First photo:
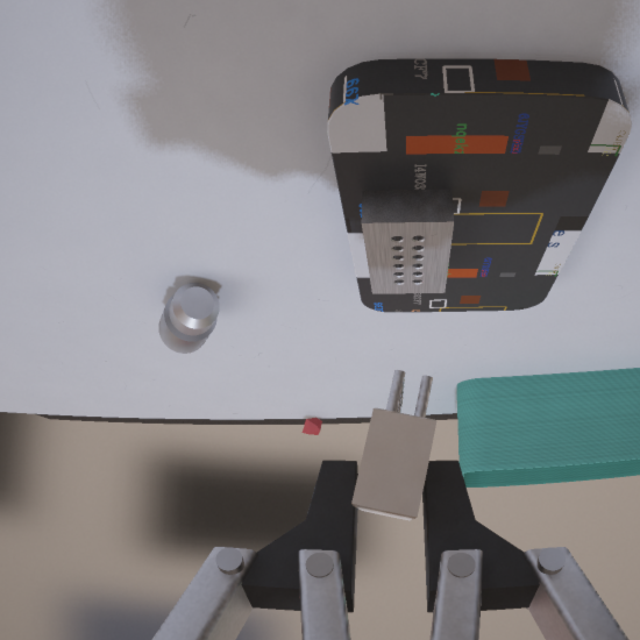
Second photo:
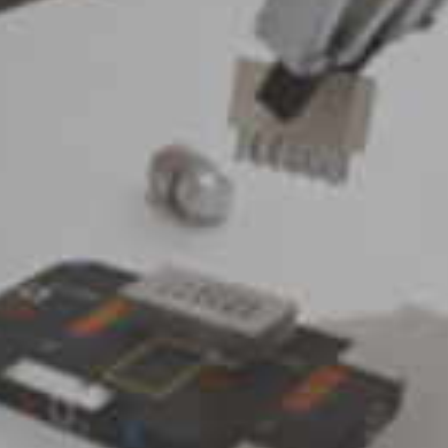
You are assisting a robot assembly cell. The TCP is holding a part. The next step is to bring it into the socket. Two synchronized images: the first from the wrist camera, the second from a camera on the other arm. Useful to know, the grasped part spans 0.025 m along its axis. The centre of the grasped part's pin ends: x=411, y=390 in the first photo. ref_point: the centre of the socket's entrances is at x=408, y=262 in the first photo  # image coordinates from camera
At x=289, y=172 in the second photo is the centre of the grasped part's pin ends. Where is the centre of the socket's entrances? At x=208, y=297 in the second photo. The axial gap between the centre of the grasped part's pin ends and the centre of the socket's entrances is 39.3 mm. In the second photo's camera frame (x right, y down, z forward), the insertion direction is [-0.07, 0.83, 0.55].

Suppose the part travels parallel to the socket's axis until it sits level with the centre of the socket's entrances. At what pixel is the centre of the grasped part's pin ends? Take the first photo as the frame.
x=408, y=220
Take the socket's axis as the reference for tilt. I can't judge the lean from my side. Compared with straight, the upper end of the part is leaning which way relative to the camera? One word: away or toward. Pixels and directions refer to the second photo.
away
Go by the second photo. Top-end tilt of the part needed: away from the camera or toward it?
The top end needs tilting 10.4° toward the camera.
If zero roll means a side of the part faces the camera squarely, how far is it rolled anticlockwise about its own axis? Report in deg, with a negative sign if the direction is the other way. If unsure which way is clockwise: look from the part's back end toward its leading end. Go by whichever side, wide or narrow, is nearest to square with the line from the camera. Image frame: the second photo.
-28.9
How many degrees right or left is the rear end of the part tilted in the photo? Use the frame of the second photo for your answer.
6.4° right.
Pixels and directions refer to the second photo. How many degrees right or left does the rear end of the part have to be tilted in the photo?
6.4° left.
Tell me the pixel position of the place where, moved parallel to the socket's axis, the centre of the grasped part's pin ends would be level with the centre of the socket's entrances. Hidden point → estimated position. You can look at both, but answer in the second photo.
x=280, y=320
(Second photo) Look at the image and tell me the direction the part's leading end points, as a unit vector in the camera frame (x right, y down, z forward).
[-0.17, 0.91, 0.38]
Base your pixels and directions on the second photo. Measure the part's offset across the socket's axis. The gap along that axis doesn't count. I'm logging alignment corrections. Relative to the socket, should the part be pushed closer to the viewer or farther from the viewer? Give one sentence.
It should be pushed farther from the viewer.
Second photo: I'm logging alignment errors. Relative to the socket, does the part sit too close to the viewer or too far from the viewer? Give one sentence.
It sits too close to the viewer.
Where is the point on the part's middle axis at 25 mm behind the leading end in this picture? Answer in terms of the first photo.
x=385, y=512
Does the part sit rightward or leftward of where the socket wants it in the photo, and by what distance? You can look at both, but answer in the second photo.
Rightward, 19 mm
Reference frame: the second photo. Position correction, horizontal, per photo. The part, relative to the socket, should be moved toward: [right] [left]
Left
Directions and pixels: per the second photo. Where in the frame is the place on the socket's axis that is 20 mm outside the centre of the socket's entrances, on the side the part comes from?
x=209, y=226
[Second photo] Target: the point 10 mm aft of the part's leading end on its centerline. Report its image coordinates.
x=296, y=131
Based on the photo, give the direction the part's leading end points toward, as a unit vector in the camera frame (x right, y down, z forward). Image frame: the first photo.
[0.21, -0.90, 0.39]
